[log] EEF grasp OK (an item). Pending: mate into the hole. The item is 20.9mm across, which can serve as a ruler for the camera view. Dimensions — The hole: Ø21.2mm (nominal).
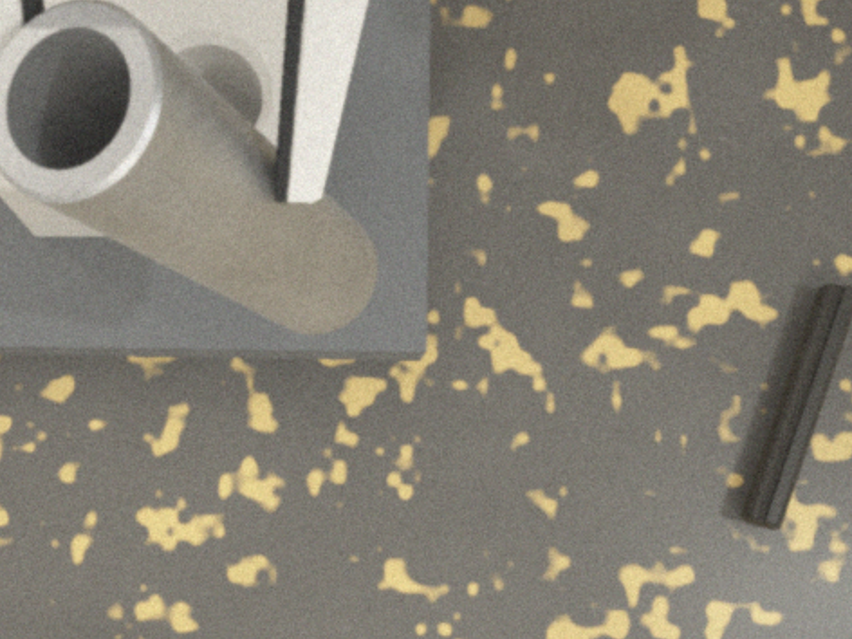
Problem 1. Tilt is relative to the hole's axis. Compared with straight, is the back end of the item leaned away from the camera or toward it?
Away from the camera
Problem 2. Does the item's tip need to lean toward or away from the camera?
It needs to lean away from the camera.
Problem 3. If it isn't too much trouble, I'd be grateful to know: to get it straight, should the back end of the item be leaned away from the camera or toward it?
Toward
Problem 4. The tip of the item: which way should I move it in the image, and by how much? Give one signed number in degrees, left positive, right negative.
20°
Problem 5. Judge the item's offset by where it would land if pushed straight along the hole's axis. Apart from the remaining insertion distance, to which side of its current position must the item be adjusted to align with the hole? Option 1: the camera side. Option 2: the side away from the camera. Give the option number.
2
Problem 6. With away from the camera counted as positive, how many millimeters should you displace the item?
40.6 mm
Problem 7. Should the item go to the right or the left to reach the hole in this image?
The left
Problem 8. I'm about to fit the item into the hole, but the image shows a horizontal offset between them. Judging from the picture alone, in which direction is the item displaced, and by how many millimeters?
Right, 16.2 mm.
